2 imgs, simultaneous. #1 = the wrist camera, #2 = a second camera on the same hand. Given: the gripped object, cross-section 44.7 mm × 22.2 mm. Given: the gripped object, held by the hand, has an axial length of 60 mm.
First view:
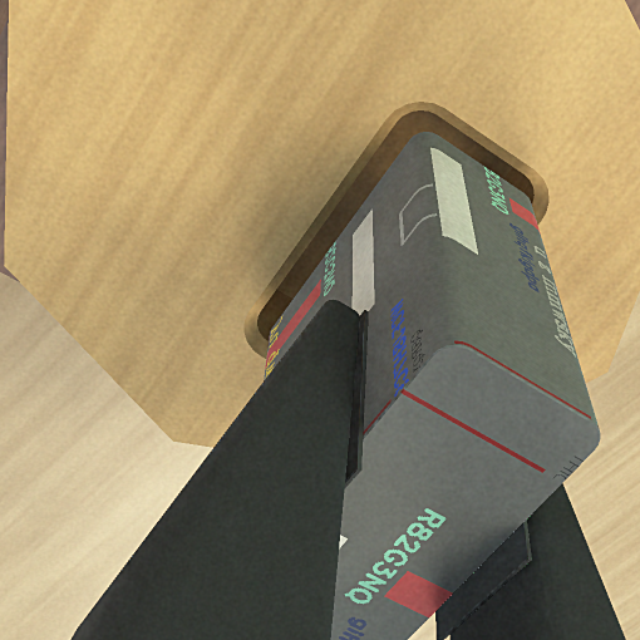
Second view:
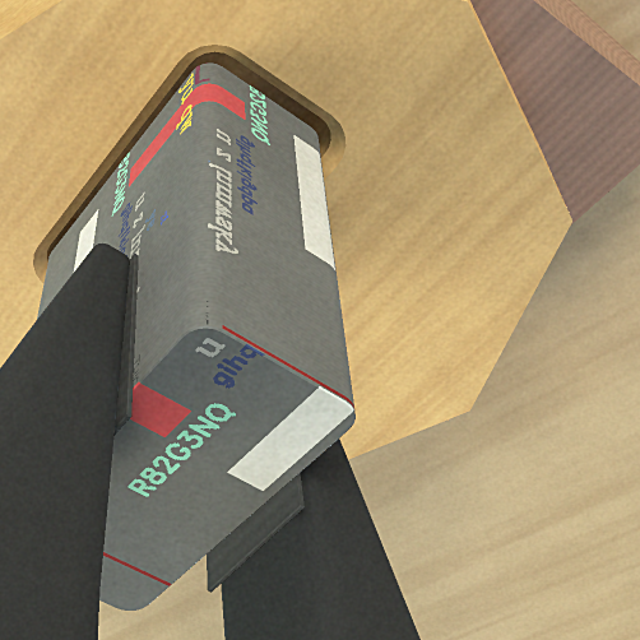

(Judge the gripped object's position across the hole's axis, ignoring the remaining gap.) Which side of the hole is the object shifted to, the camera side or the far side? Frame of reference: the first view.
The far side, 1 mm.
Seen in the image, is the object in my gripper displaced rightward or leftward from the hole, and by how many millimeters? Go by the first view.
Rightward, 1 mm
